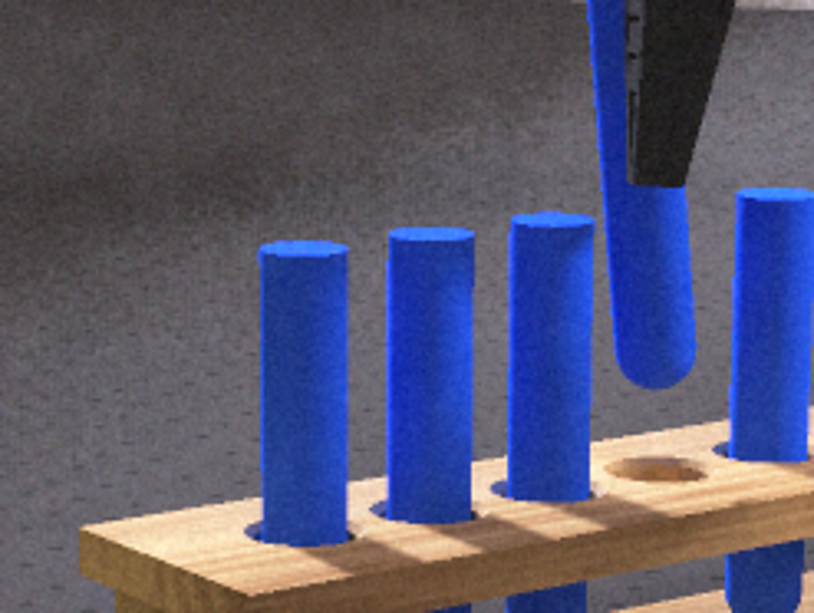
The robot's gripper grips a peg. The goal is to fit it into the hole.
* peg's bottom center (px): (658, 386)
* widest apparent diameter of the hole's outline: 99 px
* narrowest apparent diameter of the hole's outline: 23 px
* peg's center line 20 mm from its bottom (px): (645, 209)
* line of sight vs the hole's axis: 77°
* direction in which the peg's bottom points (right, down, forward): [0.10, 0.91, 0.40]
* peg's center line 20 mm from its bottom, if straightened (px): (662, 202)
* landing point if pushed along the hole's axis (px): (656, 471)
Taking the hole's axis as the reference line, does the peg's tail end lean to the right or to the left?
left
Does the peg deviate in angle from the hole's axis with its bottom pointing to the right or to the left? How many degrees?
right, 5°
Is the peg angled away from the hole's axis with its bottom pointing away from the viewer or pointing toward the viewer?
away
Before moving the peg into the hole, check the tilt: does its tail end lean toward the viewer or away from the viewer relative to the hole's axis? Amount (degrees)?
toward, 8°
